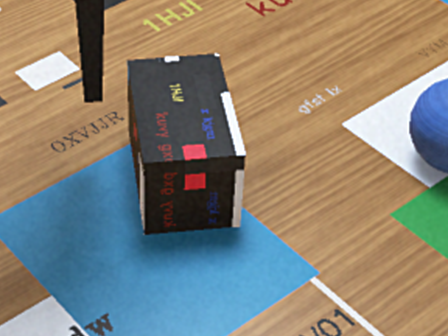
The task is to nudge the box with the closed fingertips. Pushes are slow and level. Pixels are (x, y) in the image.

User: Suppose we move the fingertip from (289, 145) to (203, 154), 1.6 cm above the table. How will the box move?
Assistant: It slides along with almost no turn.
